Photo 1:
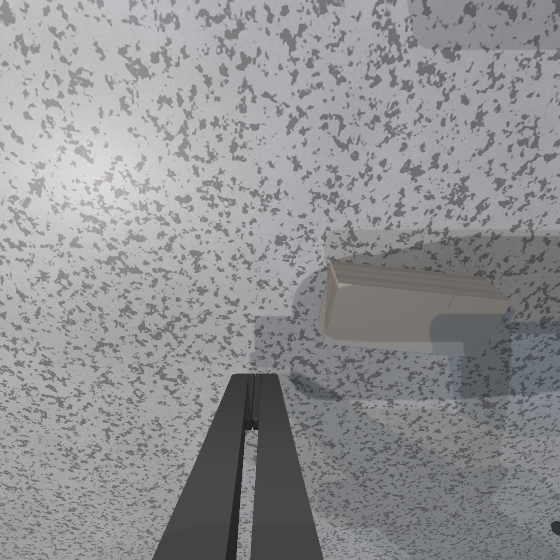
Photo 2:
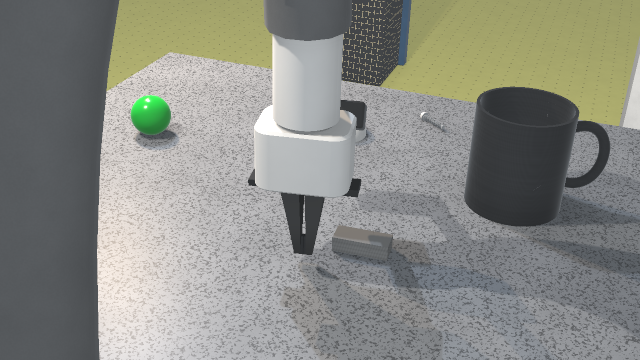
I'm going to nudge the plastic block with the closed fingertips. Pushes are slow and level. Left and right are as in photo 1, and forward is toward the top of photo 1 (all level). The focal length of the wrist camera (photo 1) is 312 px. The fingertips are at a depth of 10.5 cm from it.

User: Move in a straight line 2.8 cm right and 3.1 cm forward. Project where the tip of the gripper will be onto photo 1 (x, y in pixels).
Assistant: (349, 301)

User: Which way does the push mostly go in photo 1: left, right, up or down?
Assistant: right

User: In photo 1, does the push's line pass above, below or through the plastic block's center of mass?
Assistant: Above it

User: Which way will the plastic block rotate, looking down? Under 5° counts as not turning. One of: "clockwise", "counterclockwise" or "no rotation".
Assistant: clockwise
